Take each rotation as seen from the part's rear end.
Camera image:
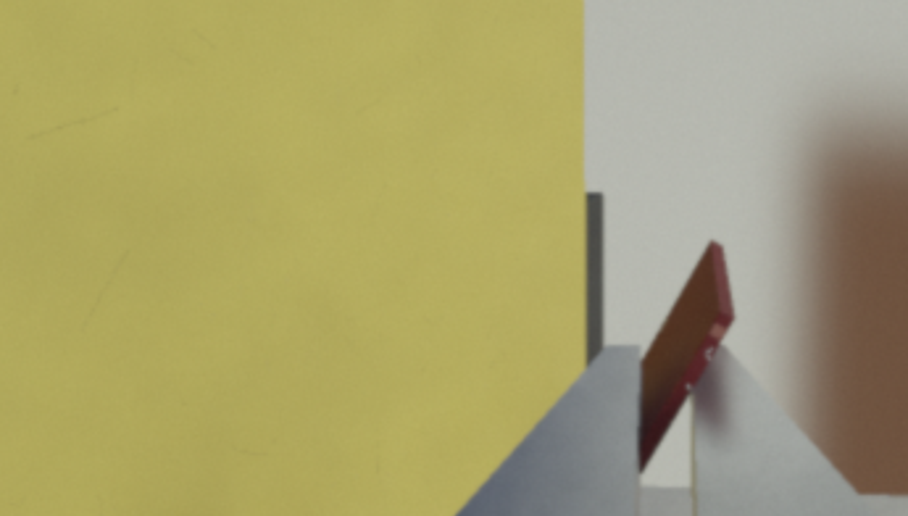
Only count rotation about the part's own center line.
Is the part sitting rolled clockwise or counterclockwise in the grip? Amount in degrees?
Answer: Clockwise, 28°
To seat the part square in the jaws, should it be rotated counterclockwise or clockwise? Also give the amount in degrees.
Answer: Counterclockwise, 28°
